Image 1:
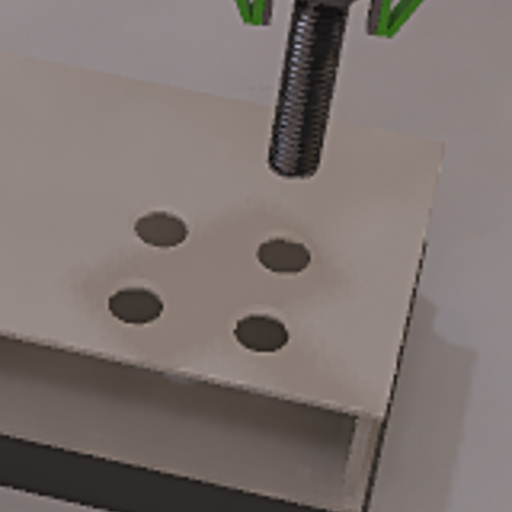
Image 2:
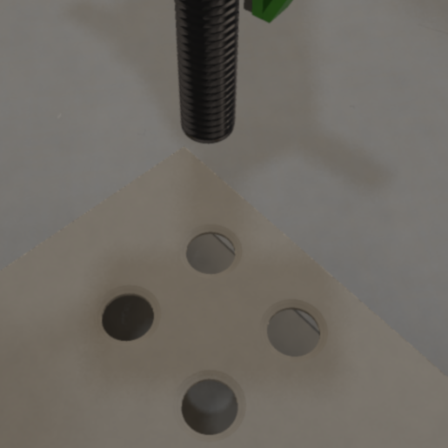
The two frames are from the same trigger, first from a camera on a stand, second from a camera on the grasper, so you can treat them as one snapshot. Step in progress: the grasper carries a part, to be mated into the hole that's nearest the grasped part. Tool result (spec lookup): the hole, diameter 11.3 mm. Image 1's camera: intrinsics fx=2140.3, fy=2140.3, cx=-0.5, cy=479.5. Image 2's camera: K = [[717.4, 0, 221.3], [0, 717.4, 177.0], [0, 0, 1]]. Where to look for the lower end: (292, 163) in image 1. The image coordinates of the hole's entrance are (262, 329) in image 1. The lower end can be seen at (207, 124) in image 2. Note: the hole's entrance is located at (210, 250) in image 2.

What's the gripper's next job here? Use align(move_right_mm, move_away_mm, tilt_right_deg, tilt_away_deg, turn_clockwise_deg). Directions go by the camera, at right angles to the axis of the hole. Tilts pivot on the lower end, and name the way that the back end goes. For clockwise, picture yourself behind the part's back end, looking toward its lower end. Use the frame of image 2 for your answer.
align(0.4, 0.3, 0, 0, 0)
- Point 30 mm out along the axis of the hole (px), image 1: (282, 219)
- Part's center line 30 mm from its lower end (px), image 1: (316, 34)
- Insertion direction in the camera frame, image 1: [-0.04, 0.65, 0.76]
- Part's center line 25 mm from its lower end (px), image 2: (207, 14)
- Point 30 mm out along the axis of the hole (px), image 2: (210, 169)
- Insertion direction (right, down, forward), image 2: [-0.01, 0.61, 0.79]
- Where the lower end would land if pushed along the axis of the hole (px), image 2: (208, 251)
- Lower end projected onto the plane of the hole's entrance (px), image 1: (263, 328)
